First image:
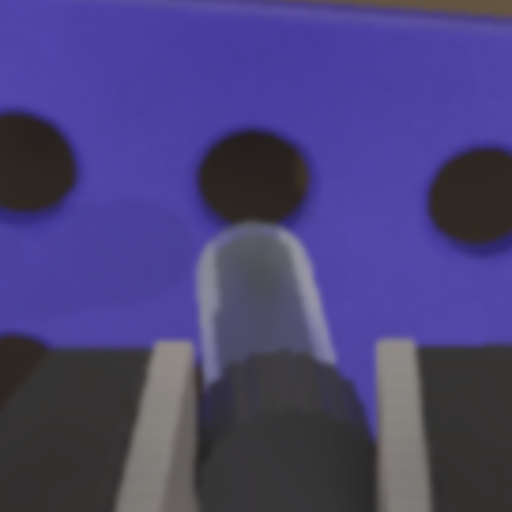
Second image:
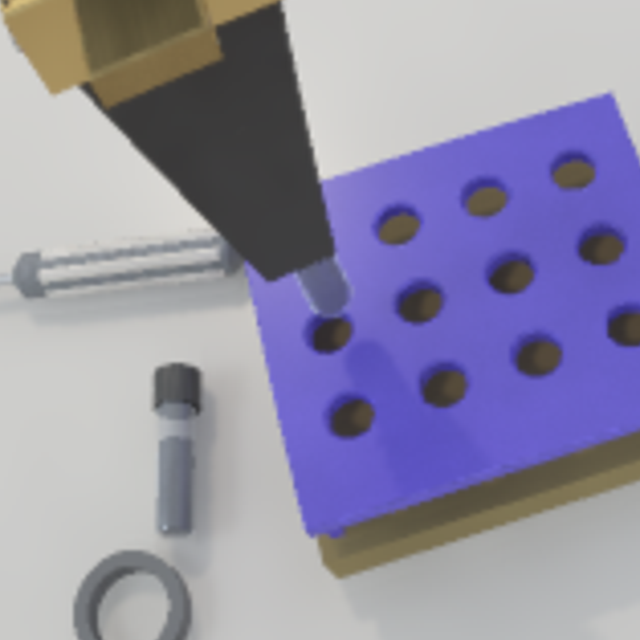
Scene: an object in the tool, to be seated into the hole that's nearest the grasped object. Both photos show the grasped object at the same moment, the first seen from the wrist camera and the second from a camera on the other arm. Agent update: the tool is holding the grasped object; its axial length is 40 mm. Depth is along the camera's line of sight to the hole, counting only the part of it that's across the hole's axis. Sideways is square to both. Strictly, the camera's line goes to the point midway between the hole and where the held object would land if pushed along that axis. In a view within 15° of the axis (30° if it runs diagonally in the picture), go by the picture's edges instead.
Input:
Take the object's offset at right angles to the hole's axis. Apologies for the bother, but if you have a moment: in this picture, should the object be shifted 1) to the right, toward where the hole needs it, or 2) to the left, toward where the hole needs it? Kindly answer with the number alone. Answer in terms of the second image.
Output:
2

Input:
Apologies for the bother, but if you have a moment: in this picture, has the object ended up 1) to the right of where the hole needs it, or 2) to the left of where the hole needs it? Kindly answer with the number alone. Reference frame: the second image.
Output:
1

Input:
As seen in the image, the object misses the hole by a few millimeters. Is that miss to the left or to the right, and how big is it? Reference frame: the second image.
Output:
To the right, 3.8 mm

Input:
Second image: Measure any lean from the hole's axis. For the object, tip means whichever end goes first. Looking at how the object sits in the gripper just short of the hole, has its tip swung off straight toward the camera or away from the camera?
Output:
Its tip has swung 3.3° toward the camera.
